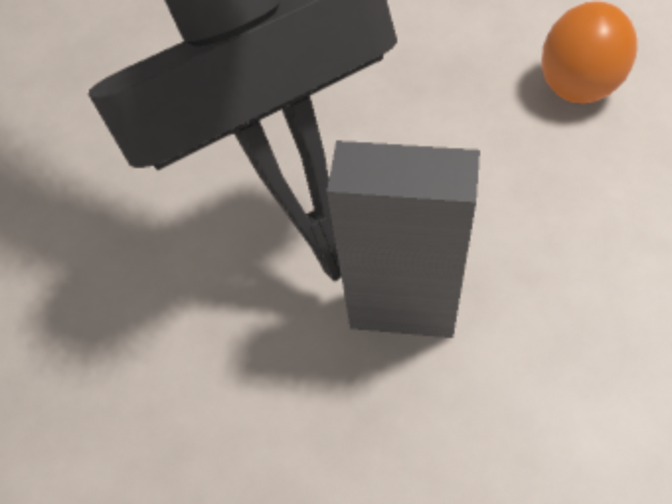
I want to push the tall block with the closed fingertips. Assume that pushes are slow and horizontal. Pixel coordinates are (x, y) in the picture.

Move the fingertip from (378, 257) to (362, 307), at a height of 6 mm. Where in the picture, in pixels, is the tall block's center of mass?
(403, 254)

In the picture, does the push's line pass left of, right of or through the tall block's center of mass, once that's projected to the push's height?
Left of it

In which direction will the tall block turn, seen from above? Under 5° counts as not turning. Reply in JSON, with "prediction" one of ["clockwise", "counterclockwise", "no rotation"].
{"prediction": "counterclockwise"}
